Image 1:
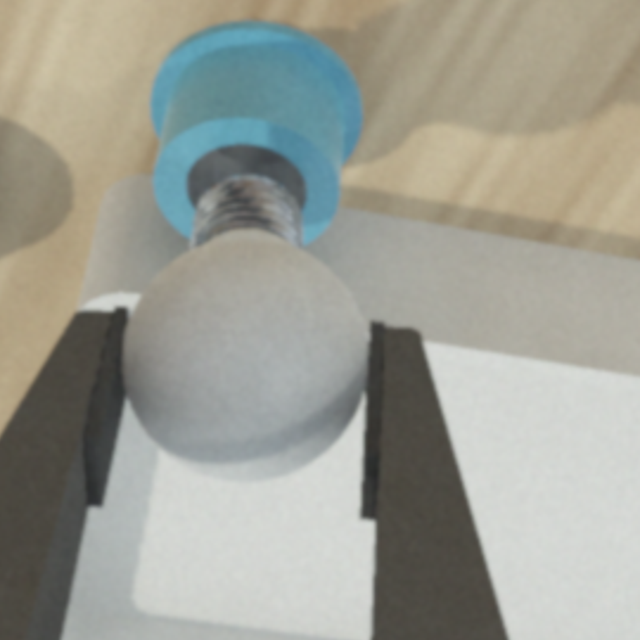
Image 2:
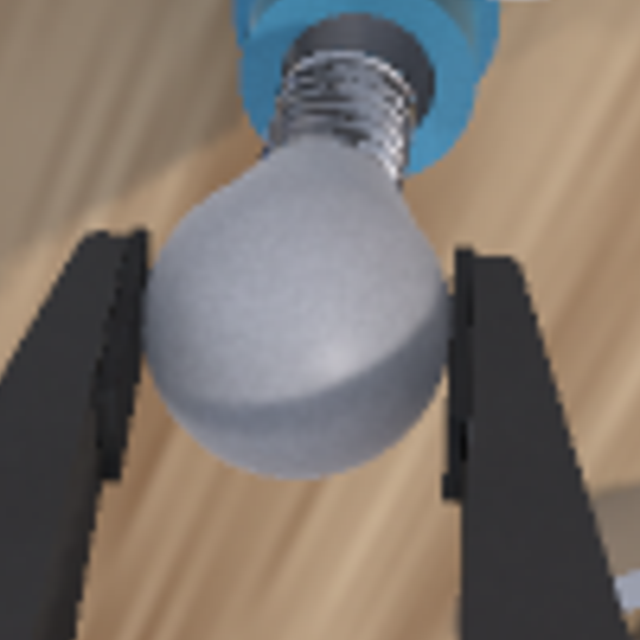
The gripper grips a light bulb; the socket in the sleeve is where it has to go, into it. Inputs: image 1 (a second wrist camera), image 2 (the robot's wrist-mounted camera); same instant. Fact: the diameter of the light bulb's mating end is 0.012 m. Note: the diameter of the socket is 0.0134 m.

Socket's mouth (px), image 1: (246, 190)
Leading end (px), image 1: (247, 219)
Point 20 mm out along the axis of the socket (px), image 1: (229, 321)
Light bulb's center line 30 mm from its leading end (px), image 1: (246, 383)
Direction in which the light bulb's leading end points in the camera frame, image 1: [-0.11, -0.53, 0.84]
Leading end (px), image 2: (348, 100)
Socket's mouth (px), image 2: (357, 82)
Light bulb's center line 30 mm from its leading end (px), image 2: (288, 361)
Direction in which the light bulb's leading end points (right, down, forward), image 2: [0.06, -0.67, 0.74]
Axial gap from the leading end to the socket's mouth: 4.2 mm
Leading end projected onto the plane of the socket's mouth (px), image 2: (352, 77)
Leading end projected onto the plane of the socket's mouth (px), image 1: (251, 193)

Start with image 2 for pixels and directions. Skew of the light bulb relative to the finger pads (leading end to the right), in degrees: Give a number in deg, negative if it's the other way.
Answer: 5

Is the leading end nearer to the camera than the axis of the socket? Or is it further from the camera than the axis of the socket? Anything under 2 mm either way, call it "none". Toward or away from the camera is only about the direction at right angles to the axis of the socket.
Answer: none

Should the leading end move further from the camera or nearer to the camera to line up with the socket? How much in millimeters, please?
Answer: Further, 0.4 mm

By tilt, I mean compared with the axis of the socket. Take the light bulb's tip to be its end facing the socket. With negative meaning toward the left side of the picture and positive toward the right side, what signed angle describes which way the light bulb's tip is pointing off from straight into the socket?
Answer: +4°

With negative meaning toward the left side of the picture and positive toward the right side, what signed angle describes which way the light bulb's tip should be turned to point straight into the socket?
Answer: -4°

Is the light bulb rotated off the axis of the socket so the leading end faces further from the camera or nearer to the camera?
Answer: Nearer

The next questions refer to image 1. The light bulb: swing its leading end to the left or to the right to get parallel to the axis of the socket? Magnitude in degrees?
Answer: Right, 3 degrees

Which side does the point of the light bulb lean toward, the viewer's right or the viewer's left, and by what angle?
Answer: The viewer's left, 3°

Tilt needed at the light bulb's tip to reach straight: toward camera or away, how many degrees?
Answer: Toward, 13°
